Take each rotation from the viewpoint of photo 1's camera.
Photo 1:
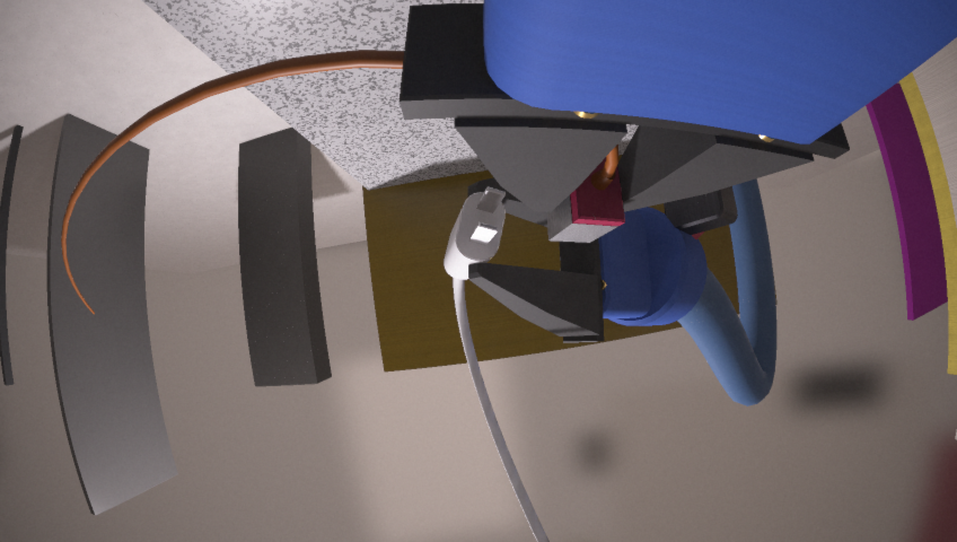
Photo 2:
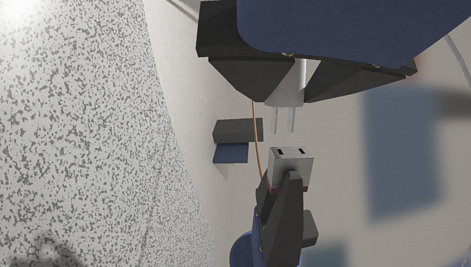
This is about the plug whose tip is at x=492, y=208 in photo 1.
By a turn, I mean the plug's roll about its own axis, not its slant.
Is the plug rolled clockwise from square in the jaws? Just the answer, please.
Yes
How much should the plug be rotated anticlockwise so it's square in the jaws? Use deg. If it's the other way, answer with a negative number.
13
